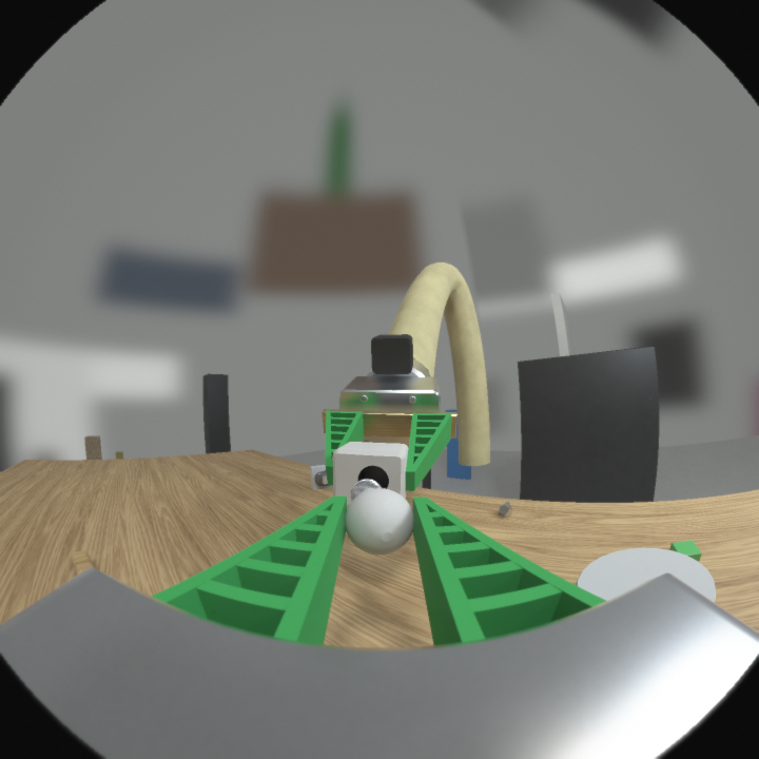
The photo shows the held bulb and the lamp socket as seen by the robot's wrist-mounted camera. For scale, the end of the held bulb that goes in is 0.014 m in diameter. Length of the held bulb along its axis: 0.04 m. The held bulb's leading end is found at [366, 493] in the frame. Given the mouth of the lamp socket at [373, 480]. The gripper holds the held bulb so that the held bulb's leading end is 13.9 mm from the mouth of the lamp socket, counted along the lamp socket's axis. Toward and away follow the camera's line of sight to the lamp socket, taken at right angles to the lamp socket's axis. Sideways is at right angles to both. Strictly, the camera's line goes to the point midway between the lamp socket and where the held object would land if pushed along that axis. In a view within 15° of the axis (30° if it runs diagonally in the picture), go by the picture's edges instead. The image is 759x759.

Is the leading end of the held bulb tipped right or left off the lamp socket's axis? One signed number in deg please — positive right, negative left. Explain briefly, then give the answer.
Leading end at [366, 493]
30 mm back along its center line: [380, 523]
If it were straight, that would be at [348, 522]
The difference has a component of 27.6 px right
At about 3.05 px/mm, that's 27.6 / 3.05 = 9.0 mm
Its tail end leans asin(9.0 / 30) = 17° that way, so its leading end points left
So: -17
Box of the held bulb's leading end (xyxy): [350, 478, 381, 507]
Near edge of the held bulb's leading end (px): [373, 480]
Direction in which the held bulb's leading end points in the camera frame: [-0.19, 0.05, 0.98]
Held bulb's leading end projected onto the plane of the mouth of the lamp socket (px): [372, 484]
